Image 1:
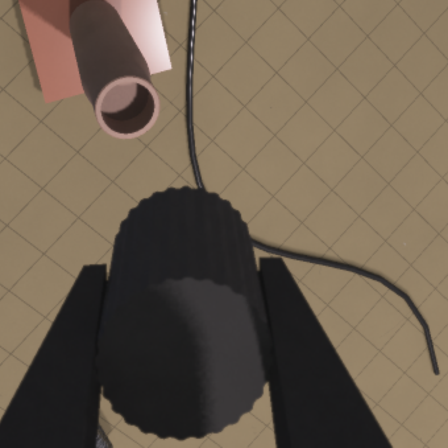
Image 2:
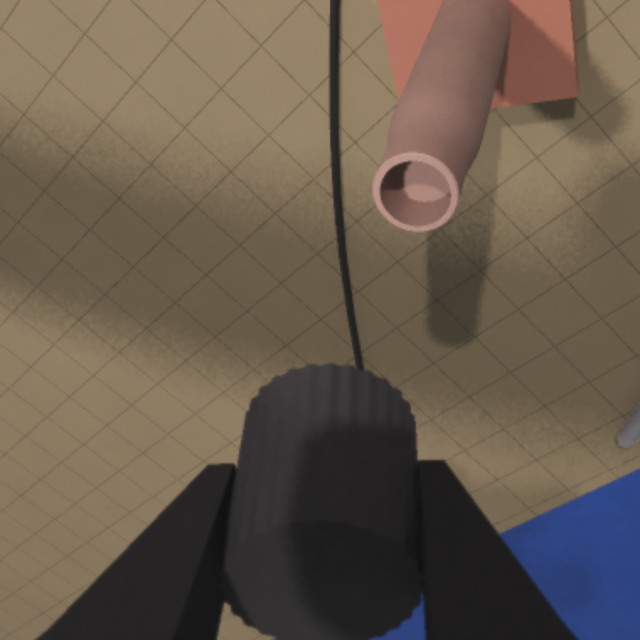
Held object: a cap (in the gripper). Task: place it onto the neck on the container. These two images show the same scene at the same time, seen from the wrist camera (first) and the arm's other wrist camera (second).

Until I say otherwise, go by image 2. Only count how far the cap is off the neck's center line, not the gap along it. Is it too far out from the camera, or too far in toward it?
Too far in toward the camera, 1 mm.

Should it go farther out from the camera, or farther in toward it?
Farther out from the camera, 1 mm.

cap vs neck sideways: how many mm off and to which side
1 mm, left

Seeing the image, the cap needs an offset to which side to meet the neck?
The right

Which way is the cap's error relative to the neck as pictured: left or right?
Left

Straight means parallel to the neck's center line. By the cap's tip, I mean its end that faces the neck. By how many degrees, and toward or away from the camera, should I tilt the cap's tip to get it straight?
3 degrees, toward the camera.

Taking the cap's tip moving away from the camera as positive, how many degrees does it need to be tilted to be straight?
-3°

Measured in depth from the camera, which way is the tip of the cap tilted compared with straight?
Away from the camera

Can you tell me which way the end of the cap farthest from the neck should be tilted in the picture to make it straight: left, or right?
Left

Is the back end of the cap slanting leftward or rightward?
It slants rightward.

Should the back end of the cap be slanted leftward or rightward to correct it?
It should be slanted leftward.
